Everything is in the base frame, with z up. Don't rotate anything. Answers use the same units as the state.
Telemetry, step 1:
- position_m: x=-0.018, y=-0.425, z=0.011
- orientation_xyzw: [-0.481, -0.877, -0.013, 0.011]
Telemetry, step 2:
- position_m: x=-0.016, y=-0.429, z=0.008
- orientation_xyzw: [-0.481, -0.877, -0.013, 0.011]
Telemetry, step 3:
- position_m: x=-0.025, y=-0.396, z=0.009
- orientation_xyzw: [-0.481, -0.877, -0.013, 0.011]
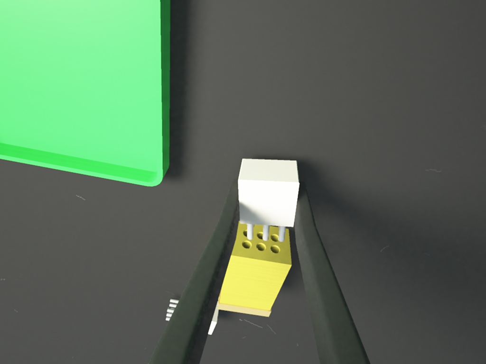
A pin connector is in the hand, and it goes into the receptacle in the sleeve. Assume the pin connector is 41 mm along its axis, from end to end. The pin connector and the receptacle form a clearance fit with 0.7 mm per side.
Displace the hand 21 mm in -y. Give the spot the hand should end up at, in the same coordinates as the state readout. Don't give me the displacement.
x=-0.025, y=-0.417, z=0.009

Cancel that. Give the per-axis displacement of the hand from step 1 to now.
x=-0.007, y=0.029, z=-0.002

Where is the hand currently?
x=-0.025, y=-0.396, z=0.009

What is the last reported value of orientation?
[-0.481, -0.877, -0.013, 0.011]
